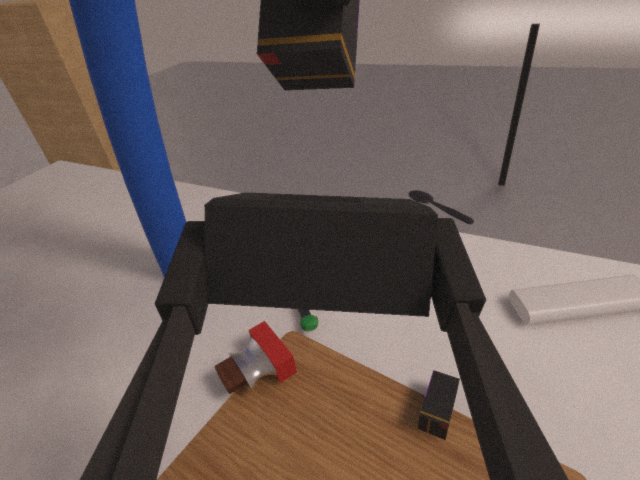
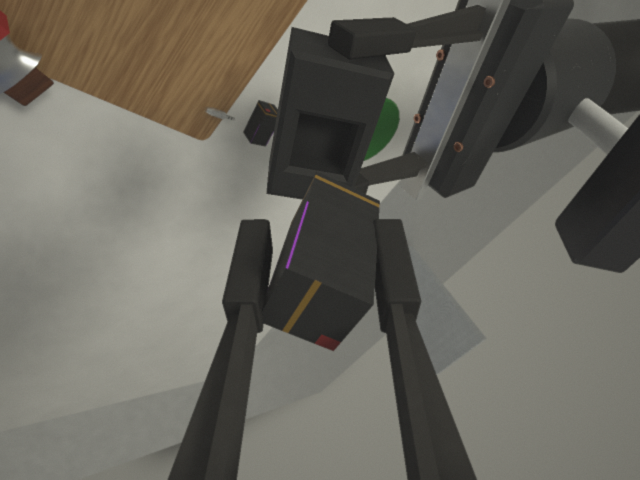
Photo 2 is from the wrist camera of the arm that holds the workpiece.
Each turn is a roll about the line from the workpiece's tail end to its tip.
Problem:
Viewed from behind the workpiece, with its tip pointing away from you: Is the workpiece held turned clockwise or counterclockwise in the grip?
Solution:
clockwise
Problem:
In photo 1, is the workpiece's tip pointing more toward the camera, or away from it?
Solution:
toward
